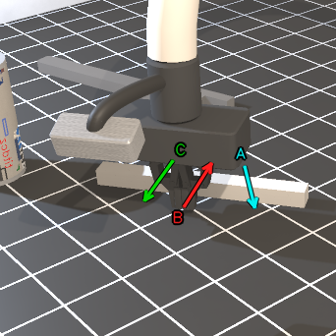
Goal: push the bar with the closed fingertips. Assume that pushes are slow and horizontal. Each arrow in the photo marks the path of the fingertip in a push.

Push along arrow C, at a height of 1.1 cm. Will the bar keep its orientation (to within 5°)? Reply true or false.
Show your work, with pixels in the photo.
The push goes from [172, 161] to [144, 200].
In the photo, it goes mostly down.
The center of mass is at [200, 183].
The push's line passes left of the center of mass.
Pushing down, left of the center of mass, turns it counterclockwise.
Answer: false
